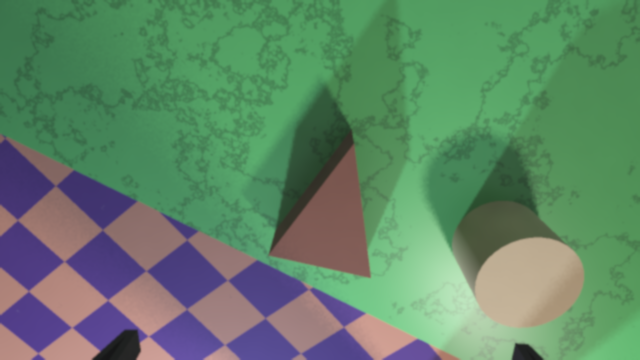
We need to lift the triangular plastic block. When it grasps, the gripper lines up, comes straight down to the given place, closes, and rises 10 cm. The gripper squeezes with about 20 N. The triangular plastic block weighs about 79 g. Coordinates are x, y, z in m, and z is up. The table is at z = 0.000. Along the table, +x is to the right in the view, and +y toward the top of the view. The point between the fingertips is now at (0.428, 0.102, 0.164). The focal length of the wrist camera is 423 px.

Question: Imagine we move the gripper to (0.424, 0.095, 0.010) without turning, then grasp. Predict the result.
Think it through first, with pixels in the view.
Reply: Open fingertips: (240, 175) and (406, 180)
Their height above the table: 0.010 m
Way in: clear.
The fingers overlap it by 0.023 m from their tips.
Width at the pads: 0.026 m
Once gripped, the pads press on it about 20° from head-on.
Weight: about 79 g
Center of mass: (330, 216), 0.023 m horizontally from the middle of where it's gripped
The pads can hold that.
Answer: It's held firmly, and lifts cleanly.

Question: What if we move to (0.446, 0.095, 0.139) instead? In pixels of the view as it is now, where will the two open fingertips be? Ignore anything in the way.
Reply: (224, 308) and (533, 319)

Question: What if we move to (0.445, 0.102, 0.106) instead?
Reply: (241, 241) and (498, 249)

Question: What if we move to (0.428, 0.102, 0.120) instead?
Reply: (188, 258) and (466, 267)

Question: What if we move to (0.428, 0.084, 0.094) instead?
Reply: (211, 263) and (444, 270)
